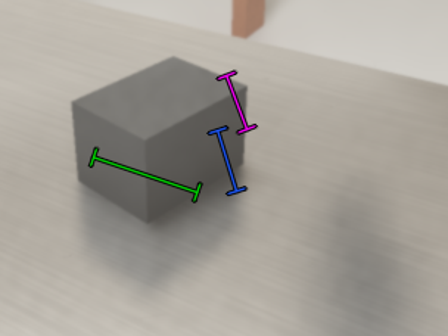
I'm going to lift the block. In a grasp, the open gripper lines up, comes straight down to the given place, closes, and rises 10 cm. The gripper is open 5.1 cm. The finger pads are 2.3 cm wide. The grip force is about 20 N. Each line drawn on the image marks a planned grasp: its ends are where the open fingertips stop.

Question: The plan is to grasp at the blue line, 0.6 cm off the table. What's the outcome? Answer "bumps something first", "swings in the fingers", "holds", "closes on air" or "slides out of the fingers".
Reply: bumps something first
